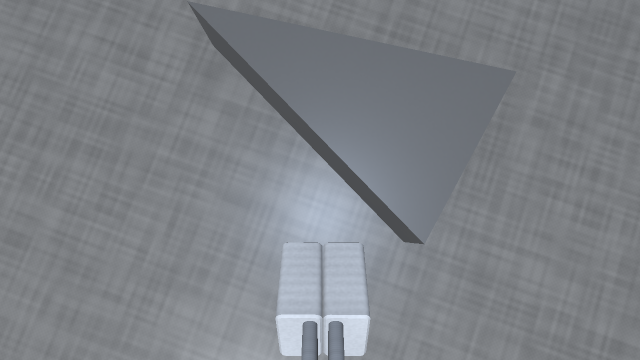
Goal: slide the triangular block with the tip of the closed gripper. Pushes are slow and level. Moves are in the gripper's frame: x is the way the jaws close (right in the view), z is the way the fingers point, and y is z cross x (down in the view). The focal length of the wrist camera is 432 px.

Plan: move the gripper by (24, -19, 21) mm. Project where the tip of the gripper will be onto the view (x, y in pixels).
(412, 155)

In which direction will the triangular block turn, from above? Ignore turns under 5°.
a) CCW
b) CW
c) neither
a
